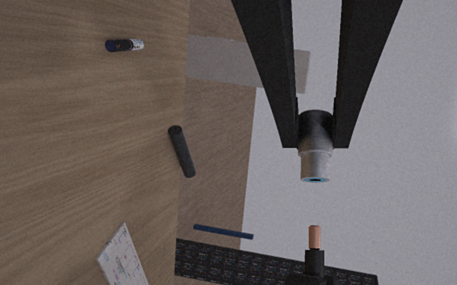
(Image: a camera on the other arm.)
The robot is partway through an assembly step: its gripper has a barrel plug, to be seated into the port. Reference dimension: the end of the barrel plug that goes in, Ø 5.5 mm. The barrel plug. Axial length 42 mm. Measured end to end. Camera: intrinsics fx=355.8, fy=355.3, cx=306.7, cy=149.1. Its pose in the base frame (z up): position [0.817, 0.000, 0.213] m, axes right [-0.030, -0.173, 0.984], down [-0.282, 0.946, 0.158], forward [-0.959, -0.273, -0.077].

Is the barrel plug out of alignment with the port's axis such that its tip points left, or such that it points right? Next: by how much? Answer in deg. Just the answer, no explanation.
0.0°
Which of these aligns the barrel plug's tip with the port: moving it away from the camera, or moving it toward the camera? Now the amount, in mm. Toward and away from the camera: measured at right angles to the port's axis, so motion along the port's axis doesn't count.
Hard to tell from this view: probably between 6.0 mm toward and 4.0 mm away. A closer look or another angle would help.
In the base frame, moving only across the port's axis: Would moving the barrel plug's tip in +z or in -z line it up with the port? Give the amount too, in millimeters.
0.0 mm
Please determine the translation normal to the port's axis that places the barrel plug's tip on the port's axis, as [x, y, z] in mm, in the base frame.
[0.0, 0.0, 0.0]
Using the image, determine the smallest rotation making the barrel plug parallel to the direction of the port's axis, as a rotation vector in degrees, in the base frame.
[0, 0, 0]
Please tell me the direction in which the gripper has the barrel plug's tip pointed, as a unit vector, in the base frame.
[0.00, -0.99, -0.16]
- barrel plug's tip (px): (314, 225)
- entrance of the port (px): (315, 180)
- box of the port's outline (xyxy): [309, 178, 321, 181]
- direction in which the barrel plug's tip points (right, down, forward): [0.01, -0.96, 0.28]
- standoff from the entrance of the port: 21.4 mm
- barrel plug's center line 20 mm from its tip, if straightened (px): (314, 271)
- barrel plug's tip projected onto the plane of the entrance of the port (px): (315, 180)
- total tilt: 0.0°
